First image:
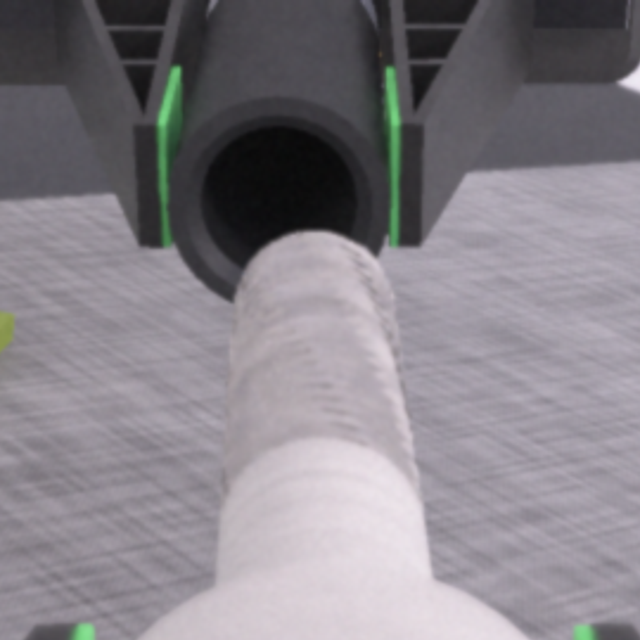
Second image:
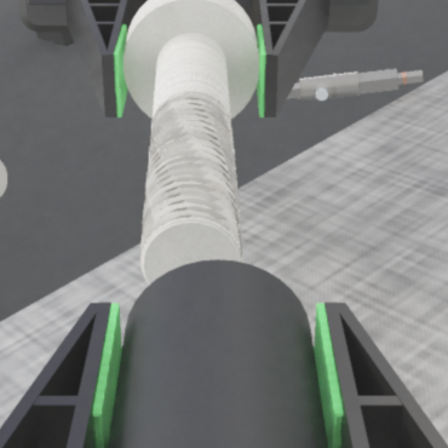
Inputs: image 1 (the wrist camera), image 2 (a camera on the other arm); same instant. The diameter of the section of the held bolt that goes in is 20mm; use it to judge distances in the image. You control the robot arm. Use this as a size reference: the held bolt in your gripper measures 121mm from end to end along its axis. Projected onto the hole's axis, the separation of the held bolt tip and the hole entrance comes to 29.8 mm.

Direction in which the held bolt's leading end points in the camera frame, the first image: [-0.01, -0.49, 0.87]
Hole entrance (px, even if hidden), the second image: (217, 341)
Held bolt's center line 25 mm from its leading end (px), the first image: (316, 383)
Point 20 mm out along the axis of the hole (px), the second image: (217, 280)
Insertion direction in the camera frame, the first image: [0.01, -0.52, 0.85]
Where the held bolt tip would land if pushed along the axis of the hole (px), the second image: (187, 352)
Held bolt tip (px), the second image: (191, 265)
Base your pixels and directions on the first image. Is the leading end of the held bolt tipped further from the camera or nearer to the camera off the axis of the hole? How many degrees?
Further, 2°
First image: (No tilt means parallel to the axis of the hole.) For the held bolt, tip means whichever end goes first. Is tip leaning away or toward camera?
away
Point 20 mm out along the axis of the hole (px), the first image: (274, 261)
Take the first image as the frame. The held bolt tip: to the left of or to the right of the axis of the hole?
Right
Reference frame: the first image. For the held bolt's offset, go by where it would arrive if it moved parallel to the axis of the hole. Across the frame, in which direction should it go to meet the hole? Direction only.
left
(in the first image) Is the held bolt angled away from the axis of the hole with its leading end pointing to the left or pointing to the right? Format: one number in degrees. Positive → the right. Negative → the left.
-1
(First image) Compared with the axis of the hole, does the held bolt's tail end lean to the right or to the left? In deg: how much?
Right, 1°
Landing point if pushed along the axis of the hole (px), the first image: (315, 224)
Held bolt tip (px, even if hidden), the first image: (313, 306)
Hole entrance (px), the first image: (278, 208)
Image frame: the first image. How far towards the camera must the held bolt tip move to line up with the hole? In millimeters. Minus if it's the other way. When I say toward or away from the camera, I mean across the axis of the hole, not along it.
+1.9
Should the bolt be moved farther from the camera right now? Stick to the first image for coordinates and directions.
No
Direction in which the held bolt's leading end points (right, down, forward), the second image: [0.02, 0.56, -0.83]
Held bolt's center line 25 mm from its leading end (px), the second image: (191, 203)
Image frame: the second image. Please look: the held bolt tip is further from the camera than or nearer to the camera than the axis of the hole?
Further
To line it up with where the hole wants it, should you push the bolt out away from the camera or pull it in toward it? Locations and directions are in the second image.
Pull in
